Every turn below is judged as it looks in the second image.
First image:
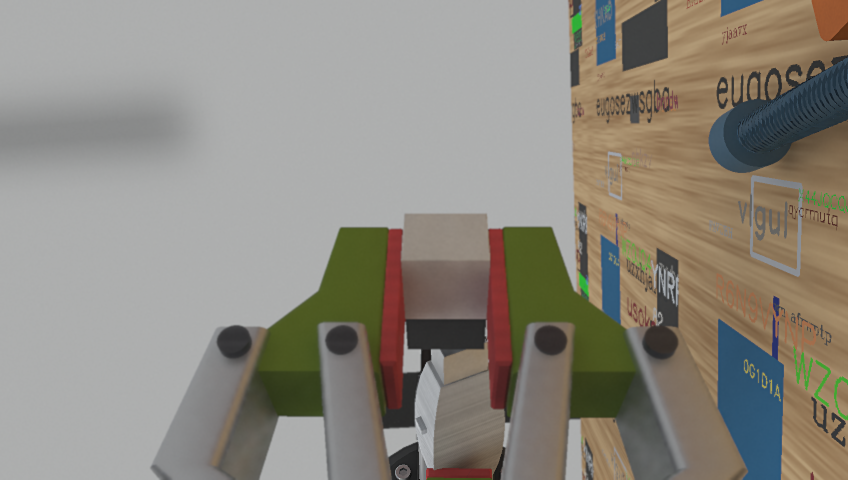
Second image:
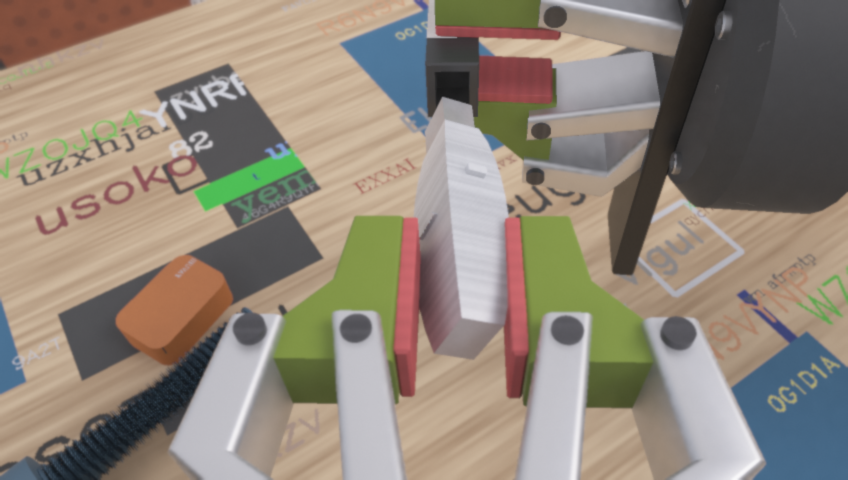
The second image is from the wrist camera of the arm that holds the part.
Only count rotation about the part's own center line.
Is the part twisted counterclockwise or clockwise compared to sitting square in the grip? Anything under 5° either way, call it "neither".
clockwise
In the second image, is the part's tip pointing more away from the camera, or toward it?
away
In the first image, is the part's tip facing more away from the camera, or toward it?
toward
